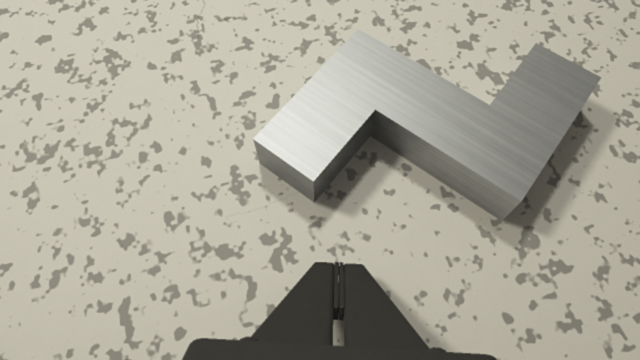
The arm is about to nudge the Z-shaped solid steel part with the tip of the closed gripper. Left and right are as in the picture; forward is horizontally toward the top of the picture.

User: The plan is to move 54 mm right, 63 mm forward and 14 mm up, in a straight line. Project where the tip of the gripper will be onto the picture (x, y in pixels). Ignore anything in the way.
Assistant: (498, 73)

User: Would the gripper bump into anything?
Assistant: Yes
